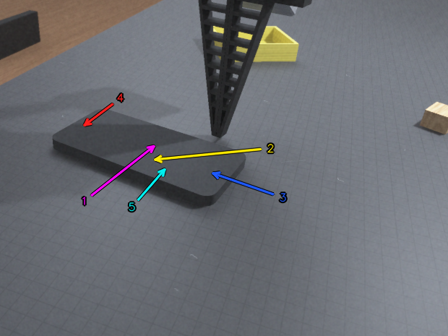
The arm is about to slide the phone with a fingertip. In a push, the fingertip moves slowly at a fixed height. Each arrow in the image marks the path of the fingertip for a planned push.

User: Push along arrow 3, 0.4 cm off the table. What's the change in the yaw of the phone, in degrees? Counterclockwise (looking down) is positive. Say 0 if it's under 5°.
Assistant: 0
